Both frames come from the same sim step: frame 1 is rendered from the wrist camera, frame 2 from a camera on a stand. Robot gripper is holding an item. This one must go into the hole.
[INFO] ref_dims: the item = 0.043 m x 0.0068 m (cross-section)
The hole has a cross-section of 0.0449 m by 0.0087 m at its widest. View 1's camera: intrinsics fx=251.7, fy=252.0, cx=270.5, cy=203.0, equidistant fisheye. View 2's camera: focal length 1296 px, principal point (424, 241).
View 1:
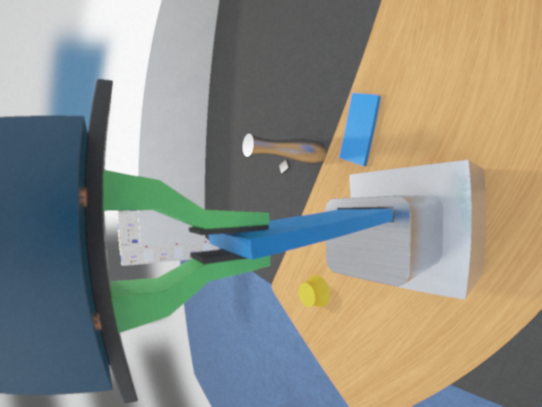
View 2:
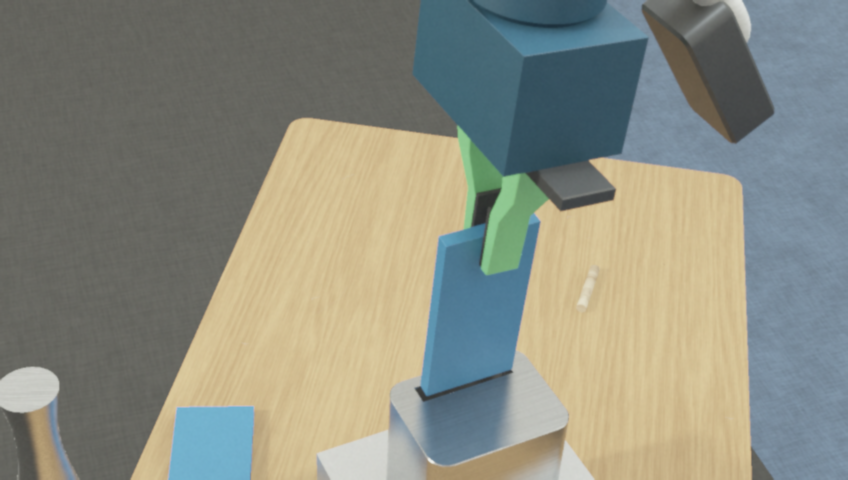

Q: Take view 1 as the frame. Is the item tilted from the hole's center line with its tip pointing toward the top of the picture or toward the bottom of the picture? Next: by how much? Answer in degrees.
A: up, 4°
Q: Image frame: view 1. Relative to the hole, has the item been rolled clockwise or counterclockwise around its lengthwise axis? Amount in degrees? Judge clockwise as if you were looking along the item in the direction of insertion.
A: 0°
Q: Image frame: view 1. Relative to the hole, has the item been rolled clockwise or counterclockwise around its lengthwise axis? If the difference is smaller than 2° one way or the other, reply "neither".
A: neither
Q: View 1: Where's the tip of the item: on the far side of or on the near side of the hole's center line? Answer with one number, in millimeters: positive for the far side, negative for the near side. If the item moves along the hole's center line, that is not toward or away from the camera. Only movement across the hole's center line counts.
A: -1
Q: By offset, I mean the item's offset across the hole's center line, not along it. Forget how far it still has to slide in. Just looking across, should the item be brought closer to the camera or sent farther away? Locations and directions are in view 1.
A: farther away
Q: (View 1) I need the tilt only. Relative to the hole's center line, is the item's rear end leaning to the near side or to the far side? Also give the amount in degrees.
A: 0°
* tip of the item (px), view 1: (363, 214)
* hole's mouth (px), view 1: (363, 214)
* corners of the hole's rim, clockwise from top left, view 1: (337, 207), (393, 207), (393, 222), (337, 220)
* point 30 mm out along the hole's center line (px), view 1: (330, 217)
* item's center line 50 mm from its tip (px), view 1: (302, 227)
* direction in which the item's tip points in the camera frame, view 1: [0.84, -0.10, 0.54]
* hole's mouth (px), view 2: (464, 380)
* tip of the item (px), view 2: (466, 377)
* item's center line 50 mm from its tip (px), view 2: (479, 298)
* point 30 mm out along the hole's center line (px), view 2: (468, 331)
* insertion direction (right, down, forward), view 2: [-0.05, 0.77, 0.64]
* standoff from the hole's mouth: 2 mm
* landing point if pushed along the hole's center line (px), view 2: (466, 379)
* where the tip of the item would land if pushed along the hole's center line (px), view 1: (364, 214)
